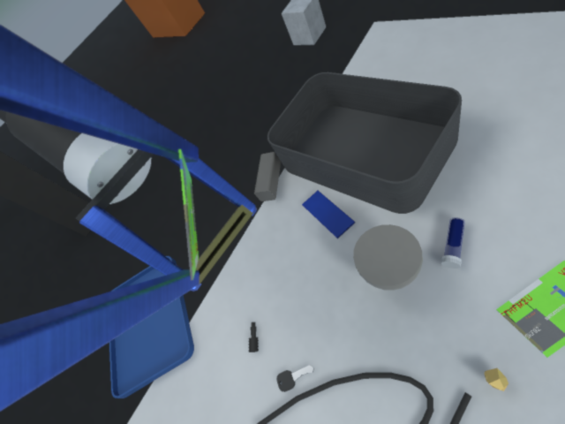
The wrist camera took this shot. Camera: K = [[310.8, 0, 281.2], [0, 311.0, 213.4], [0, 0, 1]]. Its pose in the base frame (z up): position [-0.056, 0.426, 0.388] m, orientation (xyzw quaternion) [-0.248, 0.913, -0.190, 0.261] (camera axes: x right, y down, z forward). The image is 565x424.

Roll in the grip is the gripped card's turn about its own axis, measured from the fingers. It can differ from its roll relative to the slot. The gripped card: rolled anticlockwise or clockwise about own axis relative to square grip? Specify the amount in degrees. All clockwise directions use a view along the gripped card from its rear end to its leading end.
anticlockwise, 5°
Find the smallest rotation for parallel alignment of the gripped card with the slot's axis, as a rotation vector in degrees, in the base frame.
[2, 1, 2]
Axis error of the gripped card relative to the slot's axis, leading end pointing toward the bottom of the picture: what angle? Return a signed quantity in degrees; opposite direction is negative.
-3
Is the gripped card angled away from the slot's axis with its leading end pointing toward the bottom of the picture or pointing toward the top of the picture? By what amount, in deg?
up, 3°
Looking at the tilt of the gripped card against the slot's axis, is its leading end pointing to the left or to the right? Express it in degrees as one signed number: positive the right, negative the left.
1
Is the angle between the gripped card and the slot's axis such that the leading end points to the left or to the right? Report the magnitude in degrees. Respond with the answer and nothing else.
right, 1°
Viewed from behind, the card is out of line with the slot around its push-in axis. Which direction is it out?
Counterclockwise
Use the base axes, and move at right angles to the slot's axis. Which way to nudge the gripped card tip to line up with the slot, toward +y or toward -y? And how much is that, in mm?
+y, 3.1 mm
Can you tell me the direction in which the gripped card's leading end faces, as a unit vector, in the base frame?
[0.72, -0.06, -0.70]
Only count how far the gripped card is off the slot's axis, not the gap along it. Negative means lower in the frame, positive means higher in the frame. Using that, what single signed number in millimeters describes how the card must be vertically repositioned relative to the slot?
-16.9 mm
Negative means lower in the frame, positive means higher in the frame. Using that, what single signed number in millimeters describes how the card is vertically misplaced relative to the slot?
+16.9 mm
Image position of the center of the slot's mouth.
[221, 243]
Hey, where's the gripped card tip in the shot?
[194, 218]
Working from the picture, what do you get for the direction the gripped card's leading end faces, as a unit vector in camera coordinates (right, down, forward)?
[-0.23, 0.03, 0.97]
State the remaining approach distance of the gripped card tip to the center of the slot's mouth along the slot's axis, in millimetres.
Hard to tell when looking along the axis: about 0 to 16 mm. A look from the side would settle it.
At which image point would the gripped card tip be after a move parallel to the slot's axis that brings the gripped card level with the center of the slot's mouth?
[194, 219]
